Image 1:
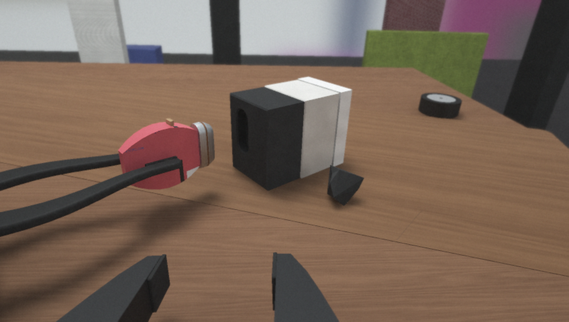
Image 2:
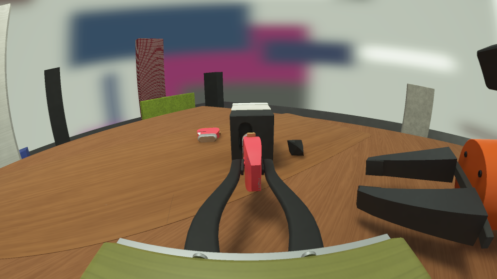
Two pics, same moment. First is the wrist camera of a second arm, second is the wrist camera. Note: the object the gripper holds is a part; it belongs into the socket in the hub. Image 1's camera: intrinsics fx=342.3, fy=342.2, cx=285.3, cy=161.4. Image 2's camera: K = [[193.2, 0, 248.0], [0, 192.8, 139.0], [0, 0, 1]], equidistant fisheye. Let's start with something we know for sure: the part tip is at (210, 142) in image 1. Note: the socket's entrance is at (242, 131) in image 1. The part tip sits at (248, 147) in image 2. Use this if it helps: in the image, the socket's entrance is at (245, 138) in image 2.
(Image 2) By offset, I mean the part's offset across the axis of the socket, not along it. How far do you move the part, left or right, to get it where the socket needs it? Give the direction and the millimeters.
3 mm left
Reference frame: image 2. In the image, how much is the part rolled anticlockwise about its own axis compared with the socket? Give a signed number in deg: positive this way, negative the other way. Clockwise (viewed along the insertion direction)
0
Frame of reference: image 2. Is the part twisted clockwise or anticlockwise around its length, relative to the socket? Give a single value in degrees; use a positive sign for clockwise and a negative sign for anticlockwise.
0
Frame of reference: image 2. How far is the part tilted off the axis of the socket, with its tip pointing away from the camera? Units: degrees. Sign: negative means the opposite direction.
1
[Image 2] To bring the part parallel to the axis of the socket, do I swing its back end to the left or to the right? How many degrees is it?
left, 4°
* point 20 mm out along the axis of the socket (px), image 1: (217, 138)
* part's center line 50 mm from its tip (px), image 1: (133, 164)
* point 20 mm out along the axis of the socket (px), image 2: (245, 145)
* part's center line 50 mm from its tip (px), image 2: (254, 174)
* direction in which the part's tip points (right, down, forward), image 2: [-0.08, -0.31, 0.95]
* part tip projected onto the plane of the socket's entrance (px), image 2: (248, 138)
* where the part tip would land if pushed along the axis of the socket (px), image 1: (244, 133)
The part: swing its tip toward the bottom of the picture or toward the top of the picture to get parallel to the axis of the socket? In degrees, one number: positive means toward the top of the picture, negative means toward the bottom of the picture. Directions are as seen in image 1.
-1
